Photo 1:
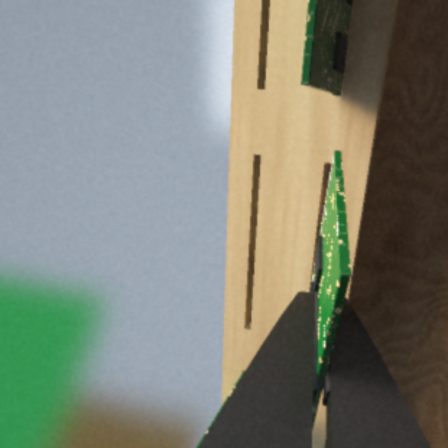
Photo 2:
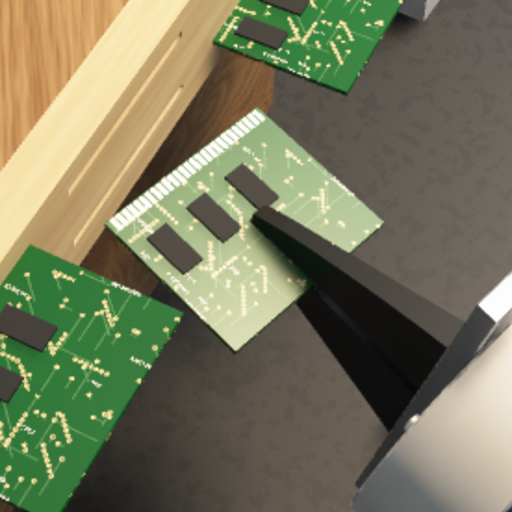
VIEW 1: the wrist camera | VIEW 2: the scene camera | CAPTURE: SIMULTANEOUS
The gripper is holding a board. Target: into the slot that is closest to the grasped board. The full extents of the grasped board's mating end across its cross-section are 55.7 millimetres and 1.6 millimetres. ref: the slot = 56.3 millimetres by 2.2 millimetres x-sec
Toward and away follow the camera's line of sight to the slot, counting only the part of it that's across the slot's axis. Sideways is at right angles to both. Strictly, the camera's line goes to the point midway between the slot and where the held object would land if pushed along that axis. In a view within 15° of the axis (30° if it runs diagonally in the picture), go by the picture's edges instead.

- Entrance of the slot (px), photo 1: [316, 260]
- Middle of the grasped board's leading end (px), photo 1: [319, 251]
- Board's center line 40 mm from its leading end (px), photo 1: [318, 369]
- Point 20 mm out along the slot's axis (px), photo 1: [302, 284]
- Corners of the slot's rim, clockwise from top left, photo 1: [324, 163], [332, 164], [310, 341], [303, 340]
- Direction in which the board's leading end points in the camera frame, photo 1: [0.07, -0.64, 0.77]
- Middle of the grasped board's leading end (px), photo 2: [182, 164]
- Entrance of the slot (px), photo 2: [130, 161]
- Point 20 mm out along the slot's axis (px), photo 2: [200, 190]
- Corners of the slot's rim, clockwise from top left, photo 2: [182, 83], [182, 88], [75, 244], [74, 239]
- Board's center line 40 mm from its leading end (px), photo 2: [296, 271]
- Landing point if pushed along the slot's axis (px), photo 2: [143, 148]
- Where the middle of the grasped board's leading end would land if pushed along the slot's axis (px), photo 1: [326, 239]
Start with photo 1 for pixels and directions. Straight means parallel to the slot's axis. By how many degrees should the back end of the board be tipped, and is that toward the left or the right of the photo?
16.6°, toward the left.
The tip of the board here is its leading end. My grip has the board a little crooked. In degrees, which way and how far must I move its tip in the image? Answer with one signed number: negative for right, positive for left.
-16.6°
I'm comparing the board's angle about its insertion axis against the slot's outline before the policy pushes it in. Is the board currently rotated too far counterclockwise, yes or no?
No.
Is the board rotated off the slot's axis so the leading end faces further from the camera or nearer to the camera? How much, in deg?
Nearer, 11.4 degrees
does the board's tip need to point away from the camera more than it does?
yes
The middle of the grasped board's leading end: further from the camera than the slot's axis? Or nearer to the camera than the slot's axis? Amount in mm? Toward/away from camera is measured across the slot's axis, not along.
Nearer, 7 mm
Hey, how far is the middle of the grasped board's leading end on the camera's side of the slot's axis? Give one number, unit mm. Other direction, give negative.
7
